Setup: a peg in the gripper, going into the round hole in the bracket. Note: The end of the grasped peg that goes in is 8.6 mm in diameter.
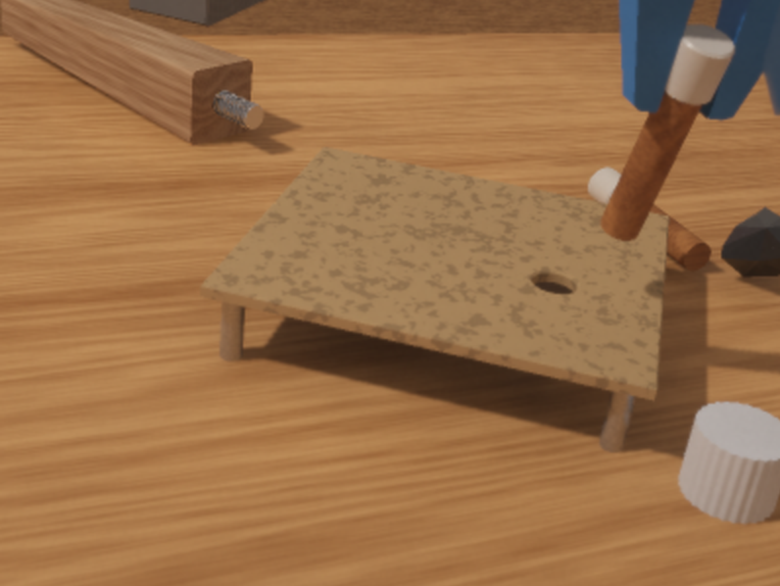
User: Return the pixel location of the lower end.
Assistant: [619, 227]
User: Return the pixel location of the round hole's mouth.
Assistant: [555, 281]
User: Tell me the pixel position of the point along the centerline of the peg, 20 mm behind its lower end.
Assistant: [653, 155]
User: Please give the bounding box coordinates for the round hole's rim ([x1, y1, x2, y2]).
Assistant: [532, 270, 577, 293]
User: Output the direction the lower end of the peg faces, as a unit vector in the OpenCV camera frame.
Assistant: [-0.21, 0.71, 0.68]
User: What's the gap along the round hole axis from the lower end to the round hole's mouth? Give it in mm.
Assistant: 16.4 mm
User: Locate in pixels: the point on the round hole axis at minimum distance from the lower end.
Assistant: [568, 215]
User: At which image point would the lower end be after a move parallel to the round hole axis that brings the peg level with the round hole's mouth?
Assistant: [604, 293]
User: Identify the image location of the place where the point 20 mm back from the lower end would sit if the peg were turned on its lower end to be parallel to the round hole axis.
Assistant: [639, 139]
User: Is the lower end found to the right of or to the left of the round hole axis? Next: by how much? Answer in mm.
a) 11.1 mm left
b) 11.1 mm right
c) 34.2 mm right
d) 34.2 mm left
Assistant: b
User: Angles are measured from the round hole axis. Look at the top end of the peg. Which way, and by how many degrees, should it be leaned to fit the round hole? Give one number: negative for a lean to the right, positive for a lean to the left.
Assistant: +9°
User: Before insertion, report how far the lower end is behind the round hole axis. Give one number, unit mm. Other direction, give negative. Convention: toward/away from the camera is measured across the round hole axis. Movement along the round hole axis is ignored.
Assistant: -0.6
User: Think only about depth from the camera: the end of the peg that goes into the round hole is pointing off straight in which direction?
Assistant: Away from the camera
